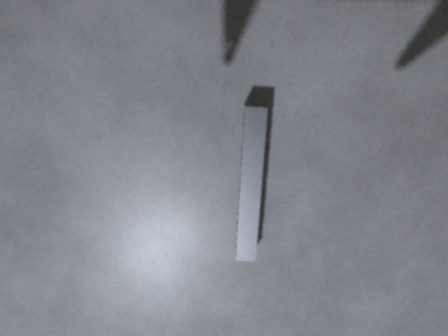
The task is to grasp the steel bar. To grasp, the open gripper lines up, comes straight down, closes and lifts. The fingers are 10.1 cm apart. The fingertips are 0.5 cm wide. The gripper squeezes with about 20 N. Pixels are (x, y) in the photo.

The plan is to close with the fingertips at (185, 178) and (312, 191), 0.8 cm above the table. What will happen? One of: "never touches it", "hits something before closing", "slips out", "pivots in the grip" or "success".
success
